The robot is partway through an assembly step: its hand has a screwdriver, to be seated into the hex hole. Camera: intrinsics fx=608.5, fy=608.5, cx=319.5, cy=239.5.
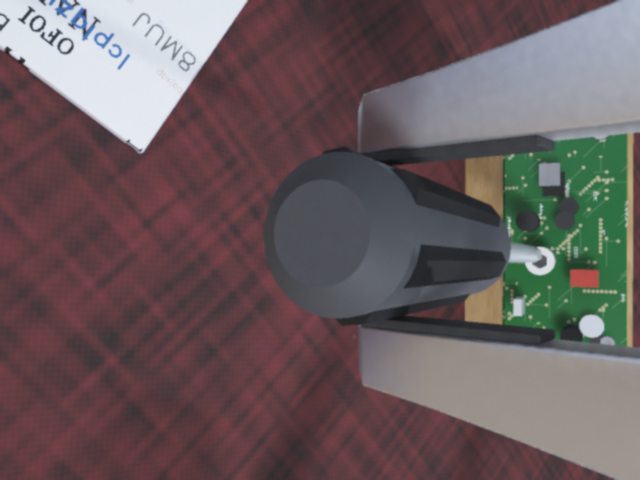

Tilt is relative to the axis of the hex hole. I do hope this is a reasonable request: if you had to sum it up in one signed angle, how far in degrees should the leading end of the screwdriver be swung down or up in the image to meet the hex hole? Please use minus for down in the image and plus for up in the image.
+2.0°
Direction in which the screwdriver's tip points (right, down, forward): [0.46, 0.04, 0.89]
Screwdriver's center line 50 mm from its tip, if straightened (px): [511, 259]
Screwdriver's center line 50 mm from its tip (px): [500, 251]
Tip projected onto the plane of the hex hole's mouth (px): [539, 253]

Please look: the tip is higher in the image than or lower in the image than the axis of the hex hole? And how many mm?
Higher, 2.4 mm
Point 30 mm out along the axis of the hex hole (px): [529, 264]

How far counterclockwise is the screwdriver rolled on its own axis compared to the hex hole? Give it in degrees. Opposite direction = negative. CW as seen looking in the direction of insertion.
+0.2
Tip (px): [534, 254]
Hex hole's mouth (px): [539, 261]
